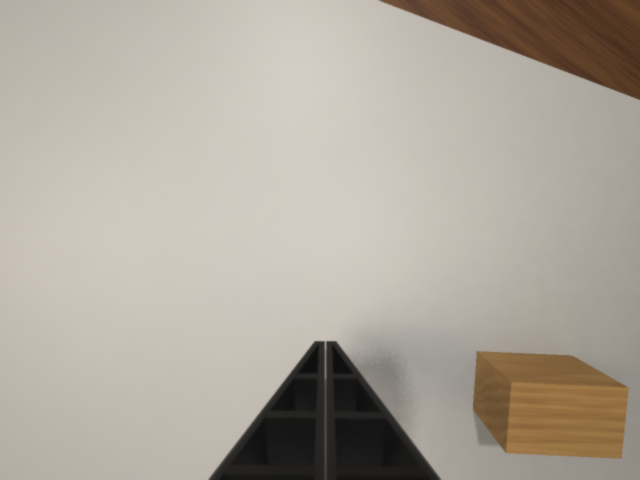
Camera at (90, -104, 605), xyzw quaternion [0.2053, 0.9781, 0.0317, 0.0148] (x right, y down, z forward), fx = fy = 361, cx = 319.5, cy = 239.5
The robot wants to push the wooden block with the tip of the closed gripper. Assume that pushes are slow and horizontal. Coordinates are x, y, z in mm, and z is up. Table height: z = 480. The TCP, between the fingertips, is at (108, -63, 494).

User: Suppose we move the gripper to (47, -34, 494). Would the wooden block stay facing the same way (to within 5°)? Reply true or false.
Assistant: false

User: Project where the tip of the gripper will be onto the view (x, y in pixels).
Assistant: (538, 366)

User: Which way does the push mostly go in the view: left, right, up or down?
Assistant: right

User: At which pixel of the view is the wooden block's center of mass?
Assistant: (542, 399)

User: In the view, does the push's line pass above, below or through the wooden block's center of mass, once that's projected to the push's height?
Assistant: Above it

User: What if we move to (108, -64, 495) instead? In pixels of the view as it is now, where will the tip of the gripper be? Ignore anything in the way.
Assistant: (324, 358)
